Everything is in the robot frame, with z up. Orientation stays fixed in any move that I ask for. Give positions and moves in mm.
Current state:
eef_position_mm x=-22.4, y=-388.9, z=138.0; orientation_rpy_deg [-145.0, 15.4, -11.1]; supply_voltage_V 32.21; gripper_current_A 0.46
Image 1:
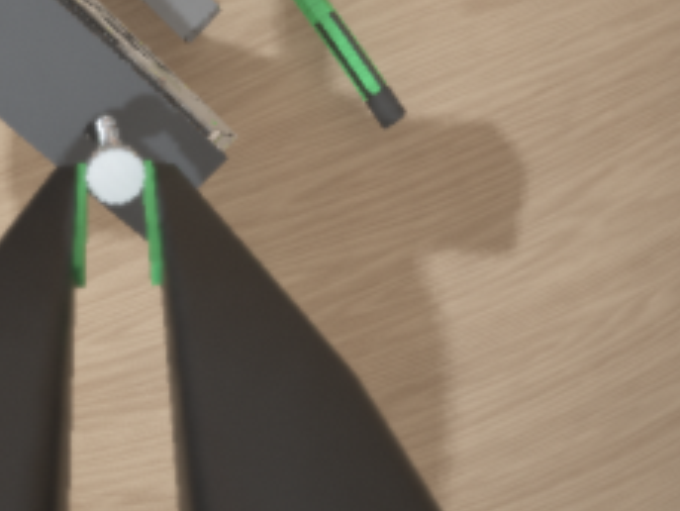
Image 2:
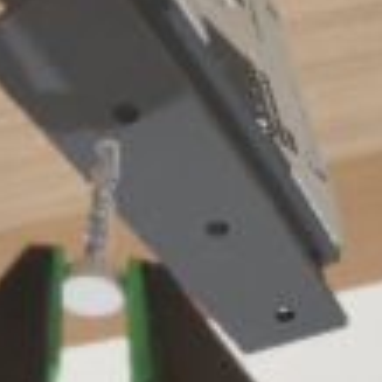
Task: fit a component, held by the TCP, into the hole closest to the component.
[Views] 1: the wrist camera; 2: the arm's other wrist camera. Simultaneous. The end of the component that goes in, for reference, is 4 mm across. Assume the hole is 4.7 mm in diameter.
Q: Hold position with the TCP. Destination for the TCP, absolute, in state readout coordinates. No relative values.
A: x=-22.4, y=-388.9, z=138.0
